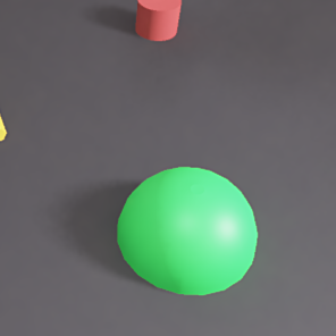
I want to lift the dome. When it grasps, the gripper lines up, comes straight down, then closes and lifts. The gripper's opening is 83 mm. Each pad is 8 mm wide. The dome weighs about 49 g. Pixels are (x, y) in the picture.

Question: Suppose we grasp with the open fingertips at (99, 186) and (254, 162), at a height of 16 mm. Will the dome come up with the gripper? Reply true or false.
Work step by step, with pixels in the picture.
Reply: Way in: clear.
The fingers overlap it by 9 mm from their tips.
They meet a corner or a slope.
That's too steep for friction to hold.
Answer: false
